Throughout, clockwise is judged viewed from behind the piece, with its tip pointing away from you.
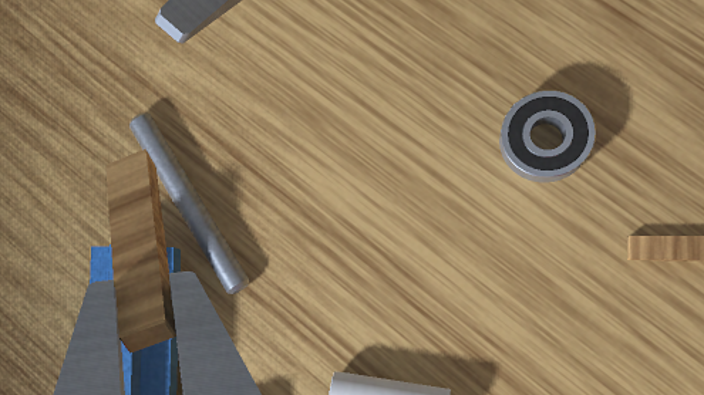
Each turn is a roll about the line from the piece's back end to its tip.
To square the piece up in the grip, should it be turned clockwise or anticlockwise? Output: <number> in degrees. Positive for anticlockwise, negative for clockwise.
-19.6
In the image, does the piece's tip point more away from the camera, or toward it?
Away
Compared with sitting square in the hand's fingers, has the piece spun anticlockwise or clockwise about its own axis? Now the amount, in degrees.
Anticlockwise, 19.6°
